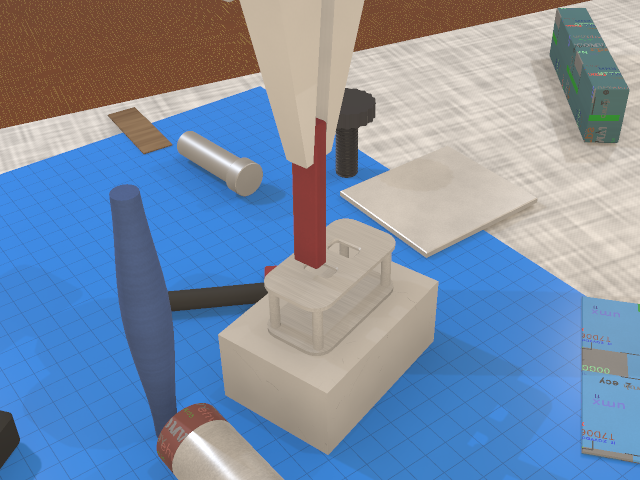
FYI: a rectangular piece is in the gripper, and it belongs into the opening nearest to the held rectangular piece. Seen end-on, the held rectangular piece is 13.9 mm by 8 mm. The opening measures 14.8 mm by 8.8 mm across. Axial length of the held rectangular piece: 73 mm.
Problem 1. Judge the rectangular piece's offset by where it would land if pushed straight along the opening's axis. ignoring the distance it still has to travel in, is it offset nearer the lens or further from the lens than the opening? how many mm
nearer the lens, 4 mm

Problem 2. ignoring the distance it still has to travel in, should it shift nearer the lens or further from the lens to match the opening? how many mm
further from the lens, 4 mm

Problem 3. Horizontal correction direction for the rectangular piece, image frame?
right

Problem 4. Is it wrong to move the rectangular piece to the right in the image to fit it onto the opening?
No

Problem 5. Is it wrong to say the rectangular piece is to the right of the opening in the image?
Yes
